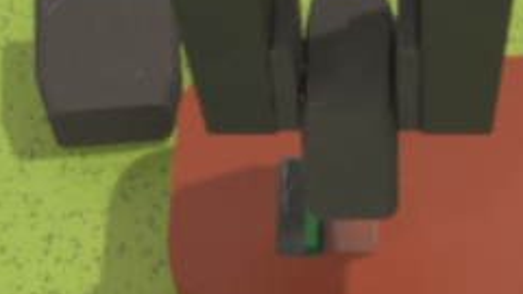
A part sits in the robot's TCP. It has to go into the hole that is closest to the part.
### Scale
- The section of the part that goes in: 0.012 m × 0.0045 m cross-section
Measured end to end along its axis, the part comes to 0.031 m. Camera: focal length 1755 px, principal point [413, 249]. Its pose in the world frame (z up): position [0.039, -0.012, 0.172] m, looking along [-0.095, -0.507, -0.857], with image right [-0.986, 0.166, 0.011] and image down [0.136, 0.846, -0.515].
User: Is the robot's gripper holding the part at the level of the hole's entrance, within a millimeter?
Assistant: yes

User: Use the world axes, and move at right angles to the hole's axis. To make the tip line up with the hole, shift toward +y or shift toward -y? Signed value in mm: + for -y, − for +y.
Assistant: 1.3

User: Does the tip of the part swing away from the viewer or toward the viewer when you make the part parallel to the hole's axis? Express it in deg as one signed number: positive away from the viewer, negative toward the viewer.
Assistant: -2

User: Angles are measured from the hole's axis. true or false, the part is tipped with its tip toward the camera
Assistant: false

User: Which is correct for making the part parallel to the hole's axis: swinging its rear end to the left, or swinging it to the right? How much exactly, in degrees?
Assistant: right, 1 degree
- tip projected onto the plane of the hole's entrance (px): [357, 208]
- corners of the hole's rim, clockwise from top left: [284, 160], [327, 160], [324, 253], [279, 253]
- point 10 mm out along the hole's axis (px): [300, 156]
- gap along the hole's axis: 0.4 mm

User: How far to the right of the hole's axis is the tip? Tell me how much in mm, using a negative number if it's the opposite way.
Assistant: 6.0

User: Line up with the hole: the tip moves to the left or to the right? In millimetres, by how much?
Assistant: left, 6.0 mm

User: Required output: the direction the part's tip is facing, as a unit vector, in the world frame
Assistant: [-0.02, -0.04, -1.00]
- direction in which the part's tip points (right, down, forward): [0.00, 0.48, 0.88]
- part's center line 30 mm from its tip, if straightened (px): [352, 43]

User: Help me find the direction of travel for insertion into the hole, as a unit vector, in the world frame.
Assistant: [0.00, 0.00, -1.00]
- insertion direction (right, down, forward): [-0.01, 0.52, 0.86]
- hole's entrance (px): [304, 206]
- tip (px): [357, 206]
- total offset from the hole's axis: 6.1 mm
